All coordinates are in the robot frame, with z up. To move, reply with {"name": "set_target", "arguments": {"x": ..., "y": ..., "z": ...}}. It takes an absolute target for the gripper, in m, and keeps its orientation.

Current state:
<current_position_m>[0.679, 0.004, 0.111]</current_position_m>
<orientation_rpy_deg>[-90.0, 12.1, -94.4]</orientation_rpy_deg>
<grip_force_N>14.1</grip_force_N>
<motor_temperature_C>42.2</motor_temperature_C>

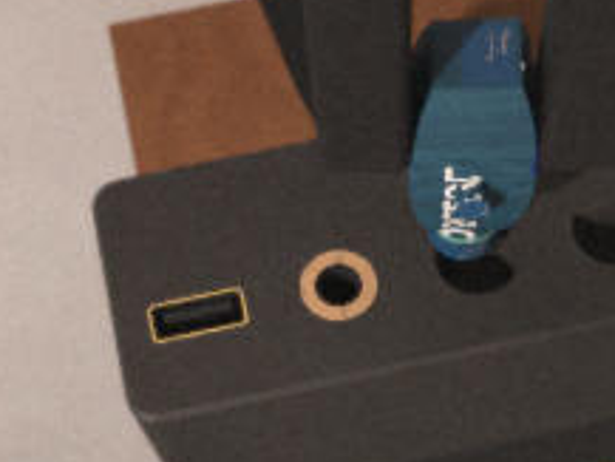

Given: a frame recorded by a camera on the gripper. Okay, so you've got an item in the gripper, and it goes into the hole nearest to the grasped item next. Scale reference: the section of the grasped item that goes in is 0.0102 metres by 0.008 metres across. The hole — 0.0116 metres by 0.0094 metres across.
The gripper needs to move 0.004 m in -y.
{"name": "set_target", "arguments": {"x": 0.679, "y": 0.000, "z": 0.111}}
